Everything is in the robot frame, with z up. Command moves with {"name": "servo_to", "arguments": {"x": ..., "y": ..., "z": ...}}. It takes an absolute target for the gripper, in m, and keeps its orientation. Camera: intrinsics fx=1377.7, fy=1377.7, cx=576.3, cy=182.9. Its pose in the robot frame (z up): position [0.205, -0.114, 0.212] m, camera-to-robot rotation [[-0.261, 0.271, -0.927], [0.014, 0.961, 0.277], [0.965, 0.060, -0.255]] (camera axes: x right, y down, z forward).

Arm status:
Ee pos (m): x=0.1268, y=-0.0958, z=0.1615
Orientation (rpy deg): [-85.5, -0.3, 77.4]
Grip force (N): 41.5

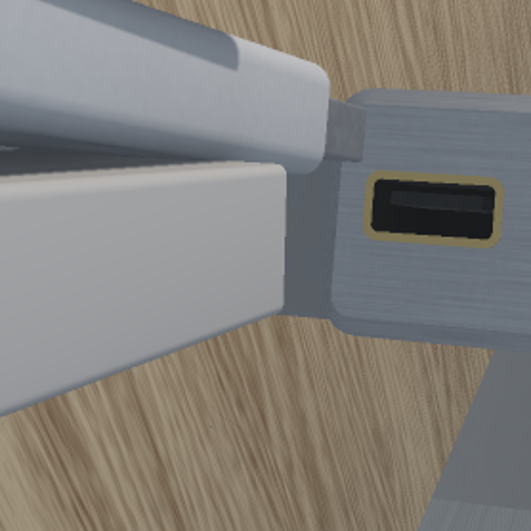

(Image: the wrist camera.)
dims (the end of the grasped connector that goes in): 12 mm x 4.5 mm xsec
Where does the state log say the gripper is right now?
x=0.1268, y=-0.0958, z=0.1615
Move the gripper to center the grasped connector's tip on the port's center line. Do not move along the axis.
{"name": "servo_to", "arguments": {"x": 0.1285, "y": -0.0909, "z": 0.1649}}
